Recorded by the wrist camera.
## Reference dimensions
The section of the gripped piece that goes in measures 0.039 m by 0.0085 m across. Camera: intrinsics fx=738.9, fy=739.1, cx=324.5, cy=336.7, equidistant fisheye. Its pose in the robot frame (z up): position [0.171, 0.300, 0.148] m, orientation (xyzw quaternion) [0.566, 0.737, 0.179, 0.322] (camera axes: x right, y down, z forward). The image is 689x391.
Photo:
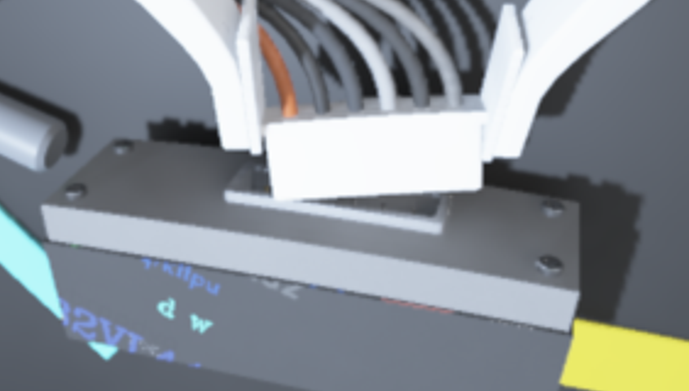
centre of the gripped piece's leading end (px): (377, 183)
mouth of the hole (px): (338, 190)
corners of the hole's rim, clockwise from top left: (251, 166), (442, 194), (435, 218), (234, 187)
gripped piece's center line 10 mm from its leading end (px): (374, 136)
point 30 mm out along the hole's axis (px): (341, 44)
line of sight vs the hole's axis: 60 deg
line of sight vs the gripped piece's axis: 62 deg
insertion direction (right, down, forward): [-0.01, 0.76, 0.66]
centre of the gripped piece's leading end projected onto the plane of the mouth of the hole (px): (376, 195)
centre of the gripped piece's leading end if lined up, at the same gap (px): (338, 178)
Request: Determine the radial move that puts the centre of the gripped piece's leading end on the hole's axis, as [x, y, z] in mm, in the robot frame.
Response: [1.1, -7.5, 0.3]
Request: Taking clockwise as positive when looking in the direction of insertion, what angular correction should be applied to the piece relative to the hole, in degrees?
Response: 15°
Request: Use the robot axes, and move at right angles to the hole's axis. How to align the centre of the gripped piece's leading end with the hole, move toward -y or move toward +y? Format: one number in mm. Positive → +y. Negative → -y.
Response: -7.5
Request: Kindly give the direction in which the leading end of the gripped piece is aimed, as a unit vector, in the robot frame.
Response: [0.97, 0.25, 0.00]
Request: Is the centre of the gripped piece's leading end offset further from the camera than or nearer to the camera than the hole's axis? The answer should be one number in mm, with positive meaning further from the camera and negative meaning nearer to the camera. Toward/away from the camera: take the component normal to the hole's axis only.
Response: -1.4
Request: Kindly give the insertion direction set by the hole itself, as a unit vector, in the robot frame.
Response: [0.99, 0.15, 0.00]
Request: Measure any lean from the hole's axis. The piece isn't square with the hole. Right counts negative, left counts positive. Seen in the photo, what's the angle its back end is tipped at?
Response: 6°
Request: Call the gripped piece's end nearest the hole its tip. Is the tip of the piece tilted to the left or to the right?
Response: The tip is tilted to the right.
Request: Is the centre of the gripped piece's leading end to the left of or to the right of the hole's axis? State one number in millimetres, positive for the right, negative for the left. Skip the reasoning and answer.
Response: 7.5
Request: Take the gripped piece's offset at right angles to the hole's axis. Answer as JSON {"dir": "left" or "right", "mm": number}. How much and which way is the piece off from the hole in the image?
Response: {"dir": "right", "mm": 7.5}
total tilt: 6 deg
